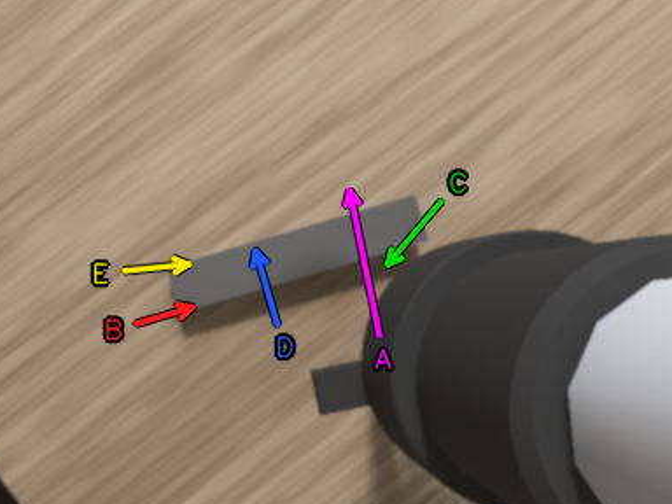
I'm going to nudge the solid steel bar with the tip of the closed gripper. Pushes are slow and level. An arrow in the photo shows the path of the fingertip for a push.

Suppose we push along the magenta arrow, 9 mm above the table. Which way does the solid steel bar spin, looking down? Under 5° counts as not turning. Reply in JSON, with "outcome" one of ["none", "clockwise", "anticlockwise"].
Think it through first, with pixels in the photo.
The push goes from (379, 335) to (349, 190).
In the photo, it goes mostly up.
The center of mass is at (294, 254).
The push's line passes right of the center of mass.
Pushing up, right of the center of mass, turns it counterclockwise.
Answer: {"outcome": "anticlockwise"}
